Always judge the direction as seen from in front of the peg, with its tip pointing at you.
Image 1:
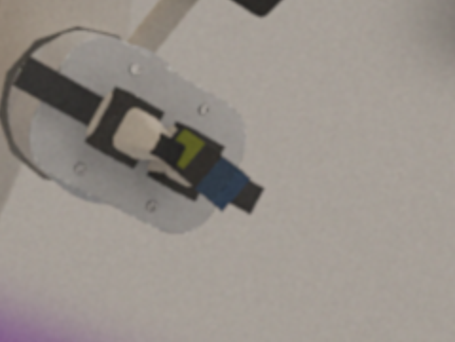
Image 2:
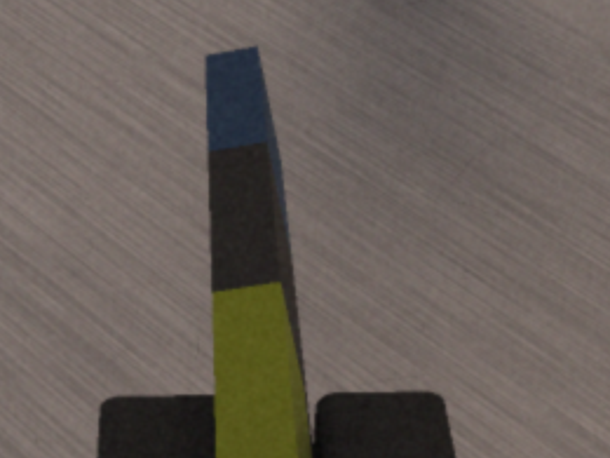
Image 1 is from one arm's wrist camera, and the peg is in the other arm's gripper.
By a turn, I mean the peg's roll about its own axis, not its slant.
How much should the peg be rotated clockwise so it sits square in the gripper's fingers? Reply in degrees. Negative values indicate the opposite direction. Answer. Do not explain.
-10.8
